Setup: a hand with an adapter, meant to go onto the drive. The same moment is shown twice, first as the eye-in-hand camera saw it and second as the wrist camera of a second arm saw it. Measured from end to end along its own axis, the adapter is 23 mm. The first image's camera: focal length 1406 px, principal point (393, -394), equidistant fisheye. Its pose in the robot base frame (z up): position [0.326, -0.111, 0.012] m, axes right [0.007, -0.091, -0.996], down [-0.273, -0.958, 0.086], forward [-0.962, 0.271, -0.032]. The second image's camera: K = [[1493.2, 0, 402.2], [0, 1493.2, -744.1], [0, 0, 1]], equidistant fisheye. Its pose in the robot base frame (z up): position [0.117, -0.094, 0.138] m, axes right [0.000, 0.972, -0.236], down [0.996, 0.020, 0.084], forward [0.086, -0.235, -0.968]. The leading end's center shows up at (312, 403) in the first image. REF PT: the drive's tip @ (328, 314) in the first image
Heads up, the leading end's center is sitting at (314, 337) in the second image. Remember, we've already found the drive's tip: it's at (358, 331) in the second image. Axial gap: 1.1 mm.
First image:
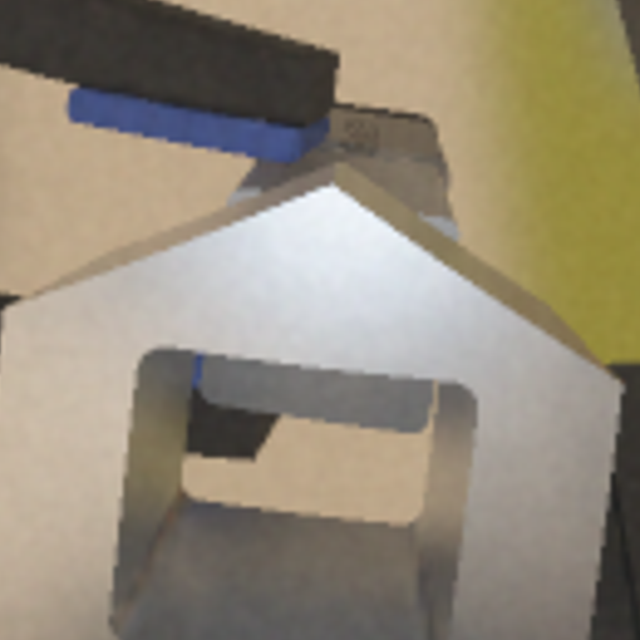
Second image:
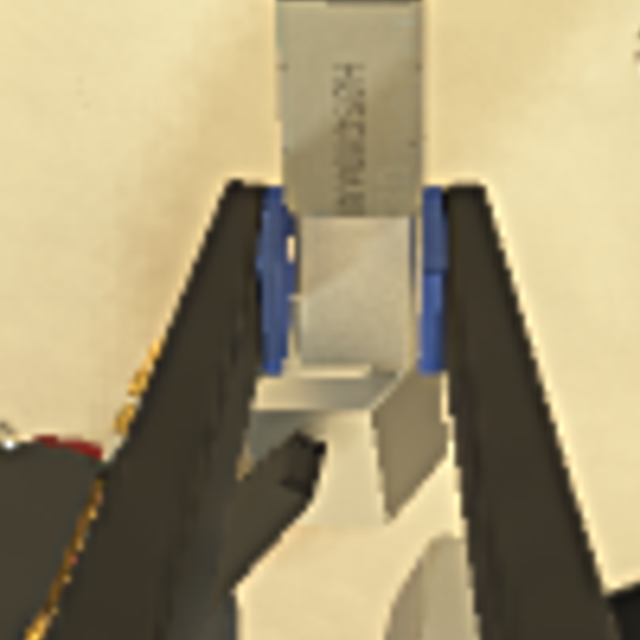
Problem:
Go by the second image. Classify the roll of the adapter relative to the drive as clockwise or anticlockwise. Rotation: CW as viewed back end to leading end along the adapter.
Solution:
anticlockwise
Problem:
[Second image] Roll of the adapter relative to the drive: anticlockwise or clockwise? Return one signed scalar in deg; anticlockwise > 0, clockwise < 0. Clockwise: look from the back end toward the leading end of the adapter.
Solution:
2
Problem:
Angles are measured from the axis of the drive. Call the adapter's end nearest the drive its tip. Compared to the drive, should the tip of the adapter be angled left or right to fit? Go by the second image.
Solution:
Right.
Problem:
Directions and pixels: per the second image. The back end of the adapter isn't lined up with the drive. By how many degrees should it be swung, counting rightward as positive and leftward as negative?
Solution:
-4°
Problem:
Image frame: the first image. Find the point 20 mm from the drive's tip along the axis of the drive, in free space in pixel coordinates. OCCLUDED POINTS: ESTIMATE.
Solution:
(309, 419)
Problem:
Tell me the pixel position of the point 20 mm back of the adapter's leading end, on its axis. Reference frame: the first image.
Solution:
(294, 502)
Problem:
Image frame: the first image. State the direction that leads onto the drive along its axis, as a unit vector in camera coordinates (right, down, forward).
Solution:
[-0.01, 0.27, 0.96]
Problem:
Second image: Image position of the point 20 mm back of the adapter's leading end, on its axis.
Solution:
(332, 440)
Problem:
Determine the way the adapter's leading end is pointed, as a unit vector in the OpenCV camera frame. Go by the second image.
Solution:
[-0.08, -0.99, -0.09]
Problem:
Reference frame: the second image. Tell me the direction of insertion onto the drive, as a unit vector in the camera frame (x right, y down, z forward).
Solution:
[0.00, -1.00, -0.09]
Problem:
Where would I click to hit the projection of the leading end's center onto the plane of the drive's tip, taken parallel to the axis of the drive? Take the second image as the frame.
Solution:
(314, 330)
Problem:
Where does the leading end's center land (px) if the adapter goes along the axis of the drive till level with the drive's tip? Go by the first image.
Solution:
(313, 397)
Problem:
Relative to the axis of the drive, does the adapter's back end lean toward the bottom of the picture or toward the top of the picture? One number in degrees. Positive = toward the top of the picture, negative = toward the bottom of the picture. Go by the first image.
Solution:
4
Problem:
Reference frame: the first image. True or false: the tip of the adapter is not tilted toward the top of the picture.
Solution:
True
